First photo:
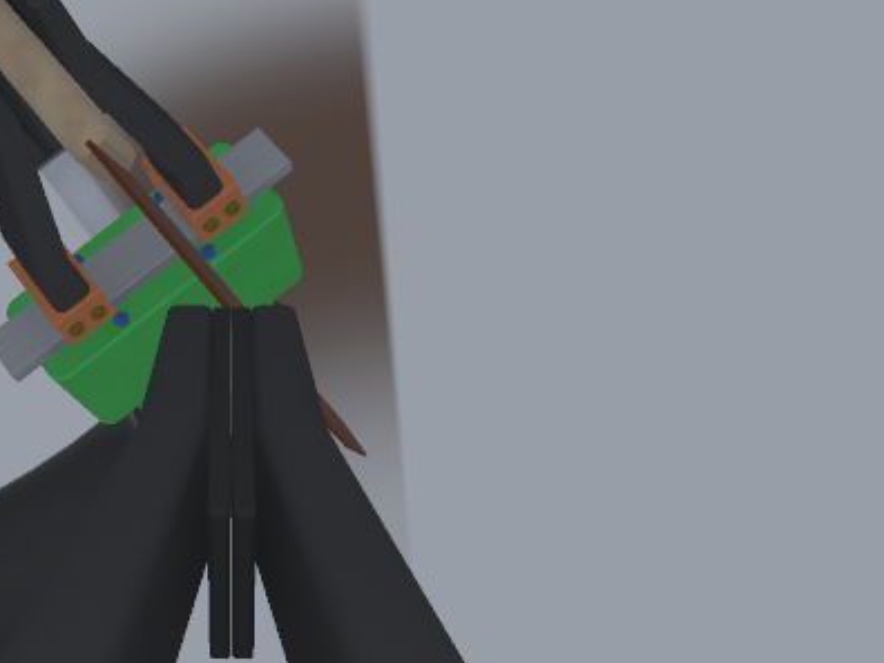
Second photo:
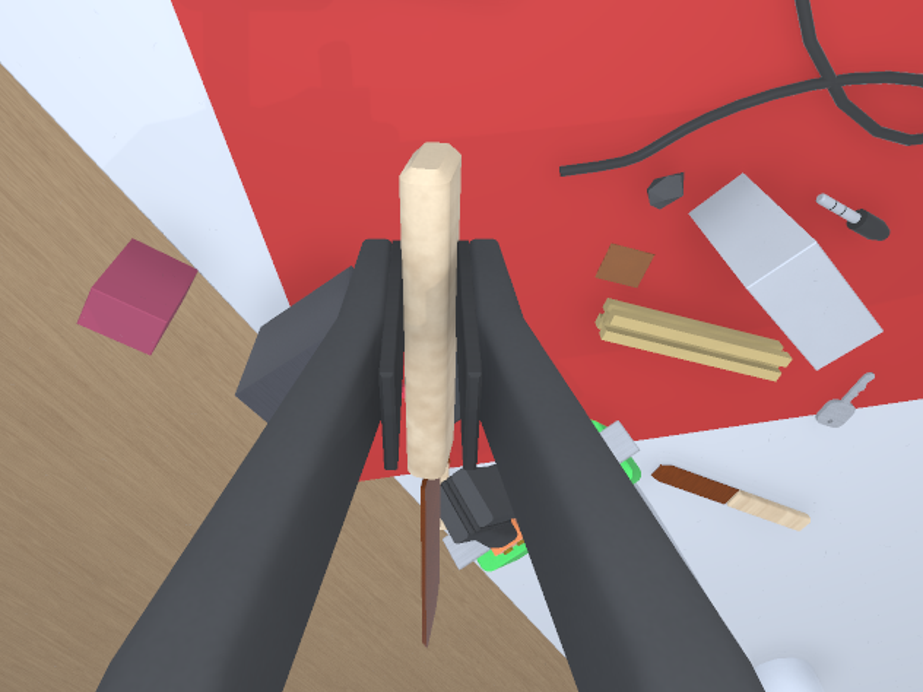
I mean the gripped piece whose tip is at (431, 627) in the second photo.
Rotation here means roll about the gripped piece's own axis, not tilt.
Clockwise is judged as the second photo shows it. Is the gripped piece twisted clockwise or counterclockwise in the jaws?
clockwise
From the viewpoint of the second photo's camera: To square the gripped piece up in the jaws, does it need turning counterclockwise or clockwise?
counterclockwise
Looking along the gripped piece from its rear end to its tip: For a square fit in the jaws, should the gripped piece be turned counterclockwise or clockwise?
counterclockwise
